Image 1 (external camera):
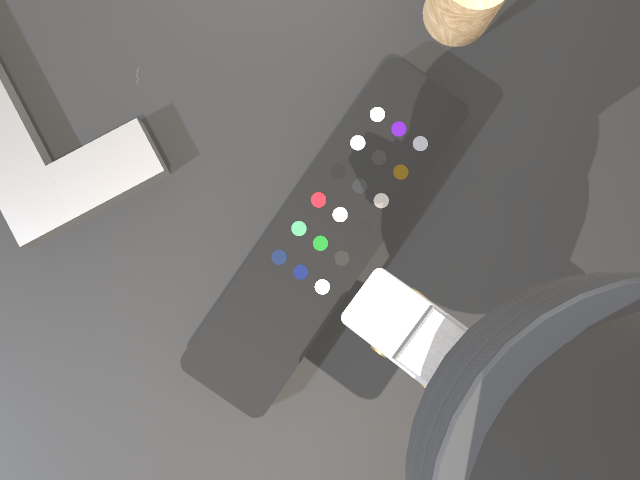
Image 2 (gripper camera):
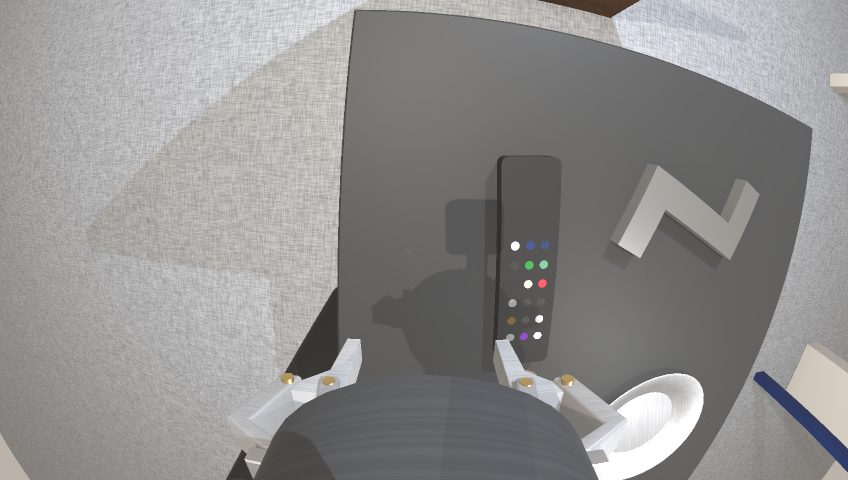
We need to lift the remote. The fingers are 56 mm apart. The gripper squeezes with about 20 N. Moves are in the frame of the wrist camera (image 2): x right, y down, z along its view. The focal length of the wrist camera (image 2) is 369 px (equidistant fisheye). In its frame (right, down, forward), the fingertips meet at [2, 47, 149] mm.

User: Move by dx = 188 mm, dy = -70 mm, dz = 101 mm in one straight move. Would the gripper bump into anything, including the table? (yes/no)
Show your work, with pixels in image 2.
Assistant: Path of the gripper's tip: [427, 351] to [663, 211]
Height above the table: 152 mm to 34 mm
Nothing is in the way.
Answer: no
